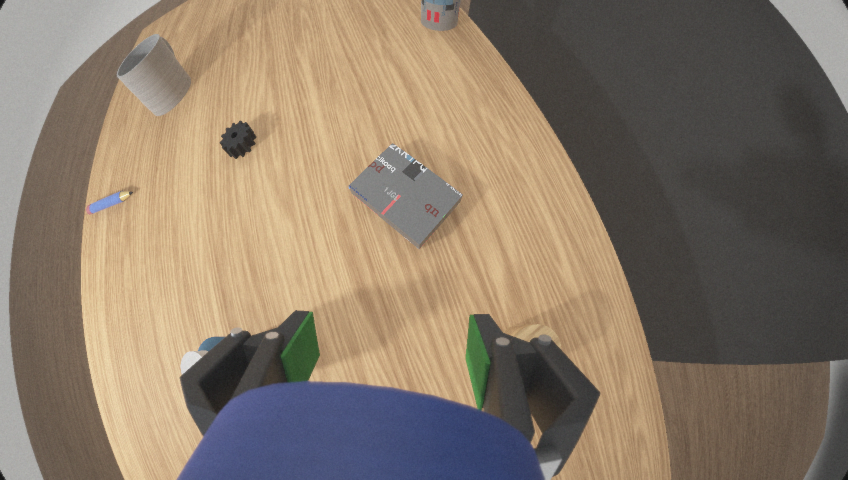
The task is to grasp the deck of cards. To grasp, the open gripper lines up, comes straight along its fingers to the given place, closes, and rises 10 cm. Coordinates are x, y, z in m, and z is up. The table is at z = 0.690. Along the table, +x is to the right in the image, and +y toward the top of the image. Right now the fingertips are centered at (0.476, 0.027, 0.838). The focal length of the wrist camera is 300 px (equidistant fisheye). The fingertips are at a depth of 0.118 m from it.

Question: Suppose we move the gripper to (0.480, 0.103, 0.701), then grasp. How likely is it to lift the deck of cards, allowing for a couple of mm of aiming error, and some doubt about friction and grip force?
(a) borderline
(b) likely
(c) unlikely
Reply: c
